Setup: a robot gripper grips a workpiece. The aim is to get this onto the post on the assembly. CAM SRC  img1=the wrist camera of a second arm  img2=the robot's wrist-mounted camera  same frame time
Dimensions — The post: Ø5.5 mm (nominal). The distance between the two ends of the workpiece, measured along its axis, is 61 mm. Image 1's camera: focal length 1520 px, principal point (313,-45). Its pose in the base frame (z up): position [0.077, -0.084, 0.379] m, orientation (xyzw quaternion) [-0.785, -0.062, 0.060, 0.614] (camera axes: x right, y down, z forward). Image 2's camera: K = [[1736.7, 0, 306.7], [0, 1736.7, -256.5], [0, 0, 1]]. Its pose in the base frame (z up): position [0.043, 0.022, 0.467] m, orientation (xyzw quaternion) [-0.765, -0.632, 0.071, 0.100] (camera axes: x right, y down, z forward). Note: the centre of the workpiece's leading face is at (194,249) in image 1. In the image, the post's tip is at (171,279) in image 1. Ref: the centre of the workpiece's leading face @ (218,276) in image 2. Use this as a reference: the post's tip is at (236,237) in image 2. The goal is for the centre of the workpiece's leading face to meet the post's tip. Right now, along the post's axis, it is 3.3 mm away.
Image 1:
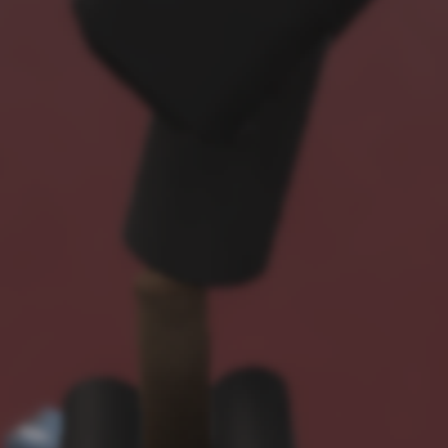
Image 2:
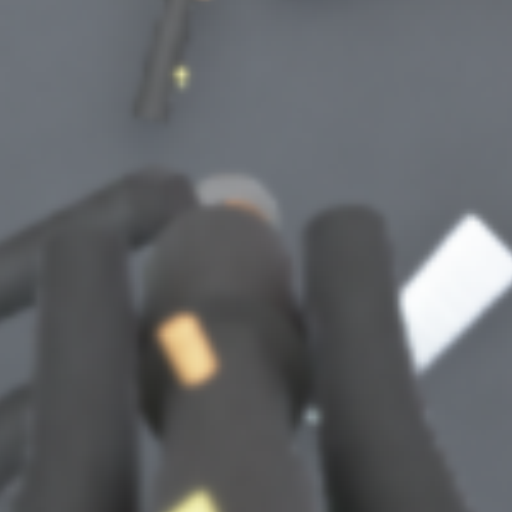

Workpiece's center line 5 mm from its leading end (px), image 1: (210,189)
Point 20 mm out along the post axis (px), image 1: (161,22)
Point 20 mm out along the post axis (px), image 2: (240,243)
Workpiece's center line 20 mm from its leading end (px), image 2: (224,382)
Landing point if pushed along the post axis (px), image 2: (218,274)
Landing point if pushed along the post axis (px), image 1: (196,291)
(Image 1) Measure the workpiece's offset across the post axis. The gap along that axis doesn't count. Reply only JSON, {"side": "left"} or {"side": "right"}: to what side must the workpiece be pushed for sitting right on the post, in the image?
{"side": "left"}
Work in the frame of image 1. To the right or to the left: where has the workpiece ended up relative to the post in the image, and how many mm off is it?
To the right, 1.8 mm
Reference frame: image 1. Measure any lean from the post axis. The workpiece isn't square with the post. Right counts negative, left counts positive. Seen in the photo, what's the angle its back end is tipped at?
-15°
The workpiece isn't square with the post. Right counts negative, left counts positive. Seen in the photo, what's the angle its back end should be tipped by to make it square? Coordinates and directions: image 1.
15°
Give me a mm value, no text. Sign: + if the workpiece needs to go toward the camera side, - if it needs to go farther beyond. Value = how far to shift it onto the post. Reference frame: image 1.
-2.4
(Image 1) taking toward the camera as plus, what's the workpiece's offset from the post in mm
+2.4 mm
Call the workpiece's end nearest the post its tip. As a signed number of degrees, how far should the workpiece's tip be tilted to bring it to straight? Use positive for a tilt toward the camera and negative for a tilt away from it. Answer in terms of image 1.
+6°
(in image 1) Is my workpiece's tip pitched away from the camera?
Yes.
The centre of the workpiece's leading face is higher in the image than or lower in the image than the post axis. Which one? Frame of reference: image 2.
Lower
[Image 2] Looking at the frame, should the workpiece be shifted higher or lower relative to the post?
Higher
